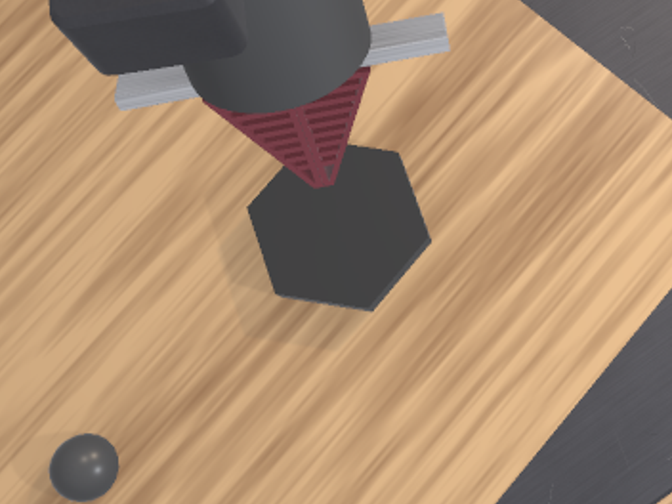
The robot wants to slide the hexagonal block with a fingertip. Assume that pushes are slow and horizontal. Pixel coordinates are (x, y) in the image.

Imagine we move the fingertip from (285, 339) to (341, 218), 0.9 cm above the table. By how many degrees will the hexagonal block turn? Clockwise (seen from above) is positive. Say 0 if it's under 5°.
0
